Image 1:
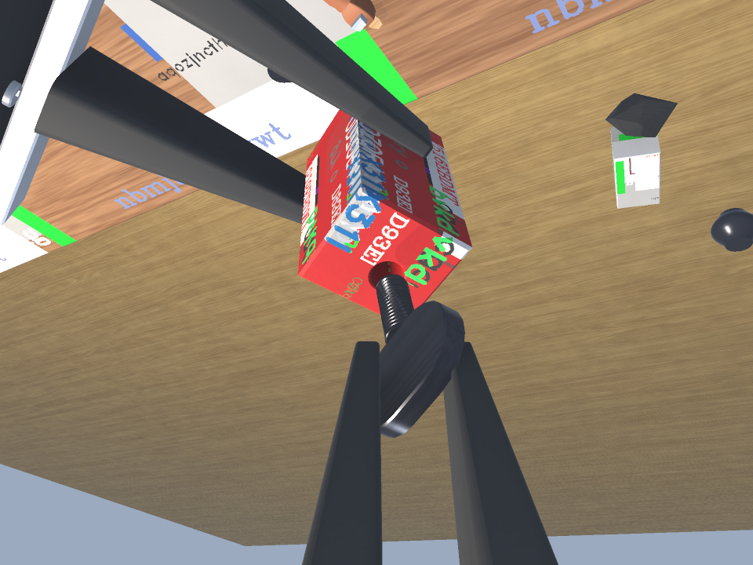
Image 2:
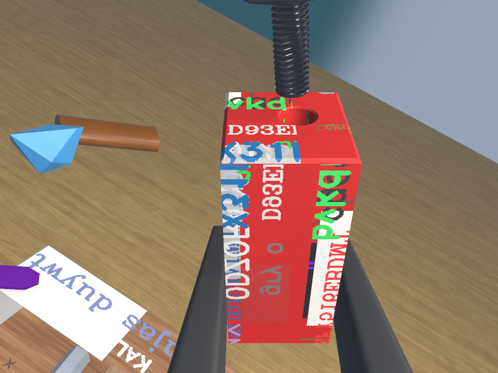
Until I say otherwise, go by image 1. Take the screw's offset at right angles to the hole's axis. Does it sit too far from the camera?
No.
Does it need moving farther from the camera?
Yes.
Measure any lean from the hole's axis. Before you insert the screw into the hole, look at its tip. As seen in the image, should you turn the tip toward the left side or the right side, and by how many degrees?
The right side, 3.4 degrees
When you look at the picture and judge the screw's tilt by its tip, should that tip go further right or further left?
The tip should go further right.
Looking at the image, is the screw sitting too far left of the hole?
No
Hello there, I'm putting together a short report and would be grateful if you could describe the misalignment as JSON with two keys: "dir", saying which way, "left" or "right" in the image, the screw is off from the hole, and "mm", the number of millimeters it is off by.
{"dir": "right", "mm": 0.7}
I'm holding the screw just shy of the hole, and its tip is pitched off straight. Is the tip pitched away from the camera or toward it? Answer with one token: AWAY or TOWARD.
AWAY
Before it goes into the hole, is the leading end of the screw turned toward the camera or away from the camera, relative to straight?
away
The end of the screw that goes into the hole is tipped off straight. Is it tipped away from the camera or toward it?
away
